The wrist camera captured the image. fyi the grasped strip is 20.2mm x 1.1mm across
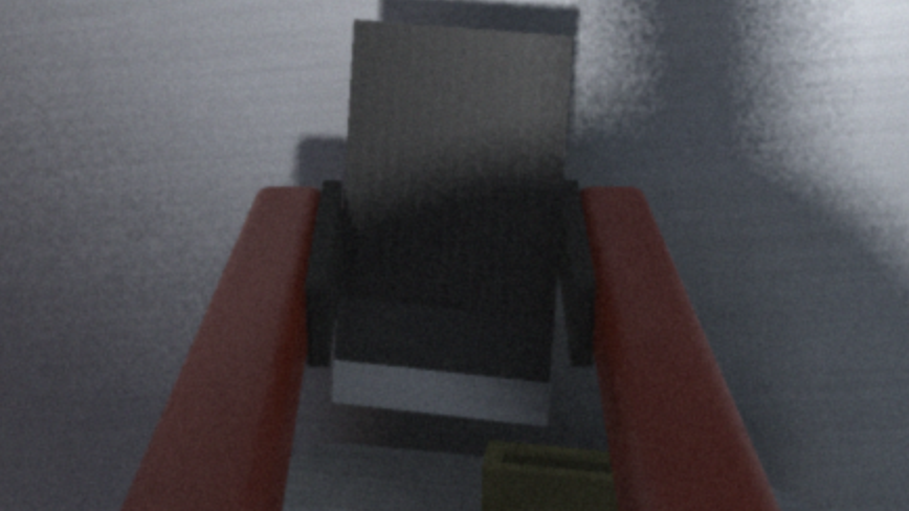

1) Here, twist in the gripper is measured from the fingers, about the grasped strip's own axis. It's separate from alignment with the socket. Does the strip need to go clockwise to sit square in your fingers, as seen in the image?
No

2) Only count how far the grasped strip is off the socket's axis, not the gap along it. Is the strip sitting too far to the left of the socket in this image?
Yes

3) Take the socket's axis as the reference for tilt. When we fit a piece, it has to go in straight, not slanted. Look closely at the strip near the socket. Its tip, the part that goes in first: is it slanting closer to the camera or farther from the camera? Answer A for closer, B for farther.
A

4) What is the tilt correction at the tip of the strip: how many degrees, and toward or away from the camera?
8° away from the camera

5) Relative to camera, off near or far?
Far

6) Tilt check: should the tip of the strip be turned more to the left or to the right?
right

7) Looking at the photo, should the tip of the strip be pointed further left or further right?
It should be pointed further right.

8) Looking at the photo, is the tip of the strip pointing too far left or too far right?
It's pointing too far left.
